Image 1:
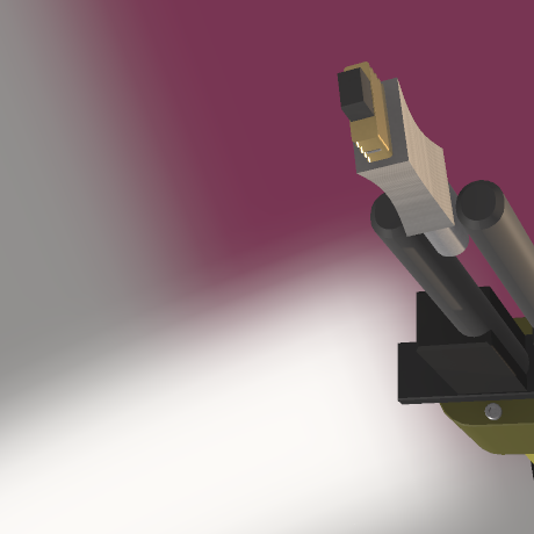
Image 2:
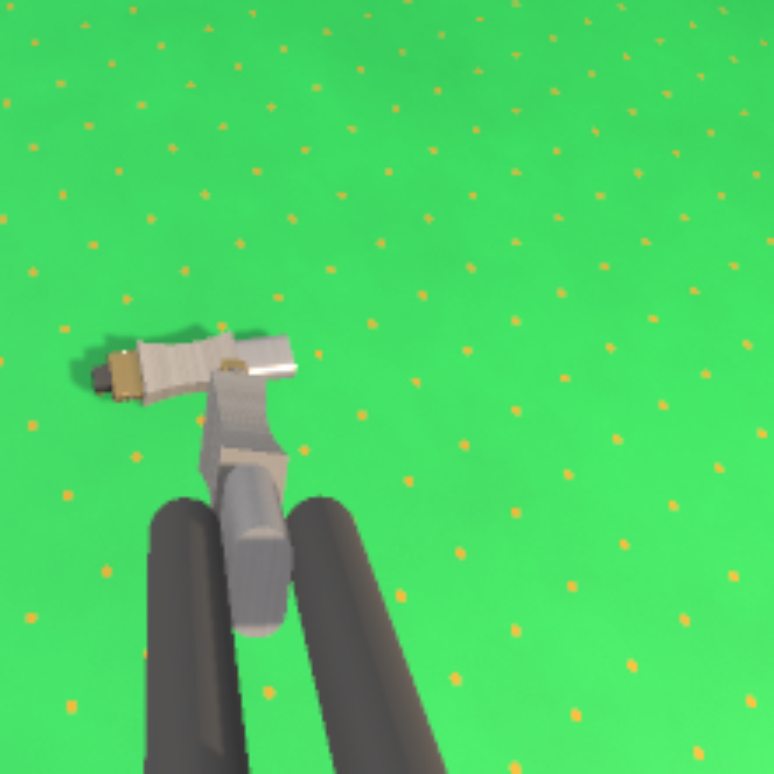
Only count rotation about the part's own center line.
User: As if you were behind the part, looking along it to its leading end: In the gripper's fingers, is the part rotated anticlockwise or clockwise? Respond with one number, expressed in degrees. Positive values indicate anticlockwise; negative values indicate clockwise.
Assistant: -7
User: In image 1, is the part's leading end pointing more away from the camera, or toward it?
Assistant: Toward
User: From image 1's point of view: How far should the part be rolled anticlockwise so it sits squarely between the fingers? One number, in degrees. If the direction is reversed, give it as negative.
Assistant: -7
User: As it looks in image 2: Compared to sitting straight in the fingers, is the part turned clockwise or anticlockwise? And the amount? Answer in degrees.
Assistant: 7° clockwise
